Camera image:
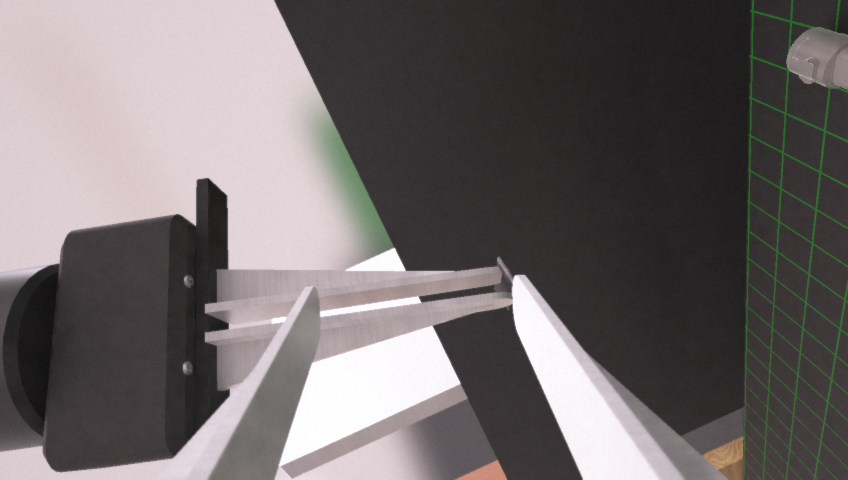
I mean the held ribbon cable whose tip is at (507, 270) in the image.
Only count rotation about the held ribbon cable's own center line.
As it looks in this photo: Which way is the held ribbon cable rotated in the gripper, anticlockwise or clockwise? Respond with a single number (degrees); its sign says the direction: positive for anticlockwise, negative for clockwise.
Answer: 22
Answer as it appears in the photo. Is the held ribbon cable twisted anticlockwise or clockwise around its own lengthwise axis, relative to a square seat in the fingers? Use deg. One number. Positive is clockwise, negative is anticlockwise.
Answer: -22
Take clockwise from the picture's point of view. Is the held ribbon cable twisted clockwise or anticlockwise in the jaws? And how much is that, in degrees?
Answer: Anticlockwise, 22 deg
